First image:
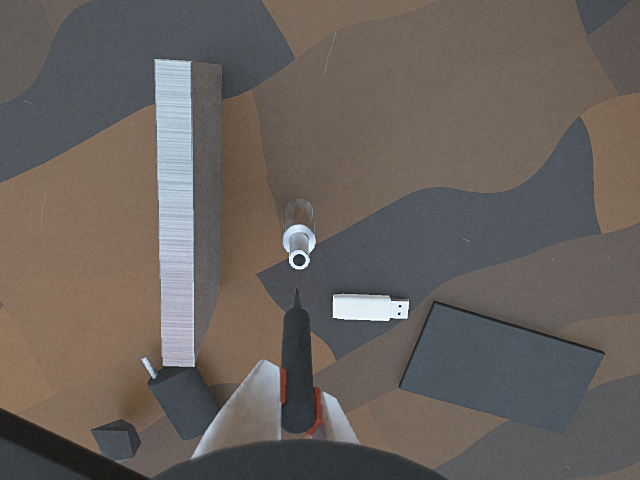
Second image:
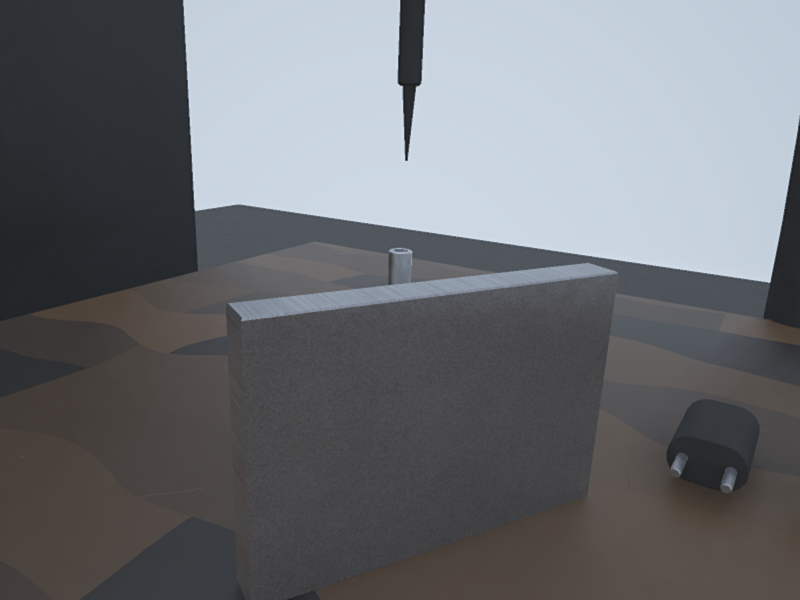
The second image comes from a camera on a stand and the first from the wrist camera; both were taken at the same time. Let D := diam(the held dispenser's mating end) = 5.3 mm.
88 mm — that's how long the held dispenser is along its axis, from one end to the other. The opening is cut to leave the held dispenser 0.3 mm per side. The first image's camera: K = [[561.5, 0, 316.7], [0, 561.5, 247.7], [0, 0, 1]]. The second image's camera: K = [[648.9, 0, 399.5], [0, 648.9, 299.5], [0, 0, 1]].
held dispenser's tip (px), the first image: x=296, y=289
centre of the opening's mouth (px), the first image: x=299, y=260
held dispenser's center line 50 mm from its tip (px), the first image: x=296, y=348
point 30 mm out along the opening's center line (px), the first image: x=299, y=283
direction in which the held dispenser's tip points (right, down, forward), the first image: [-0.03, -0.30, 0.95]
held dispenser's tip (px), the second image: x=406, y=160
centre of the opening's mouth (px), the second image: x=400, y=250
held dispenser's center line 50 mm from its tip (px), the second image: x=411, y=21
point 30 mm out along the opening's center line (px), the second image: x=403, y=175
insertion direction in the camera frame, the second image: [-0.04, 0.96, 0.29]
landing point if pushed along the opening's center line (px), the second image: x=402, y=251
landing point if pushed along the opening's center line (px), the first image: x=296, y=260
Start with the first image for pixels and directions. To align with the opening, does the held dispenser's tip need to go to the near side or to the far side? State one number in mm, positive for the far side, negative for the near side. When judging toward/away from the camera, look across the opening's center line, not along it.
-0.3
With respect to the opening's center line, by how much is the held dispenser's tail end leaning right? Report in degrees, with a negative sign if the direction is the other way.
0
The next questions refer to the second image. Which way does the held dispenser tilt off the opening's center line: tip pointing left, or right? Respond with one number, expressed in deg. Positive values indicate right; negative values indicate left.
0
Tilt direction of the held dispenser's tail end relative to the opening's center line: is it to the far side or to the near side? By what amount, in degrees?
0 degrees
